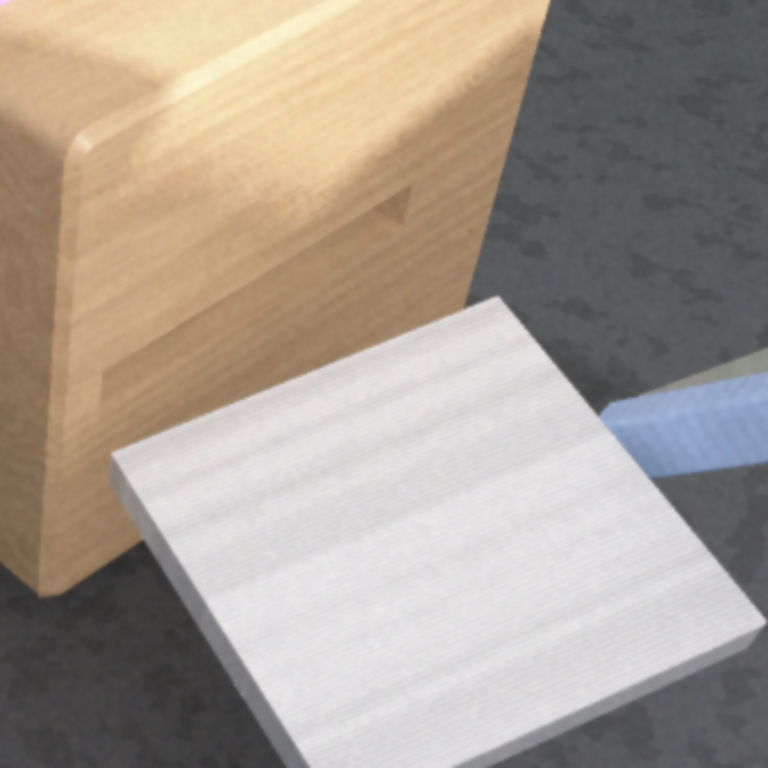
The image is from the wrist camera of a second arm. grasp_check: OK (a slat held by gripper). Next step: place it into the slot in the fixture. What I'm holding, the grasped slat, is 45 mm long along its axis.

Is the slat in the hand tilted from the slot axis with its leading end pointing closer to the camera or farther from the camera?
farther

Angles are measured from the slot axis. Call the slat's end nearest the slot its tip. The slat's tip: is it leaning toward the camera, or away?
away
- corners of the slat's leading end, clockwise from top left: [110, 452], [497, 295], [485, 325], [107, 479]

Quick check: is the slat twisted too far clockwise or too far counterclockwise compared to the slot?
counterclockwise

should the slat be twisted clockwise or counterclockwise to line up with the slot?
clockwise
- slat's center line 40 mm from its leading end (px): [523, 690]
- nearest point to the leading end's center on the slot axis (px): [326, 336]
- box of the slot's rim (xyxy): [98, 183, 412, 413]
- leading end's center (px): [303, 386]

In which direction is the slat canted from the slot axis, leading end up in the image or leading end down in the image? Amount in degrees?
up, 17°

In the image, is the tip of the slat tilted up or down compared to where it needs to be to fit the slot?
up

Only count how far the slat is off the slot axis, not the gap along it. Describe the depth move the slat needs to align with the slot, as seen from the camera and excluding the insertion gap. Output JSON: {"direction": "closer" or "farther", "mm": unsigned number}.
{"direction": "closer", "mm": 3}

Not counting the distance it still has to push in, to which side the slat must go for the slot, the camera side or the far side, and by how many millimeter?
To the camera side, 3 mm.
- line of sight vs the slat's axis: 64°
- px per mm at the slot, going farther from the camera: 4.3
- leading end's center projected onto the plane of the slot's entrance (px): [241, 343]
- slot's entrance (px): [261, 294]
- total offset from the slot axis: 6 mm
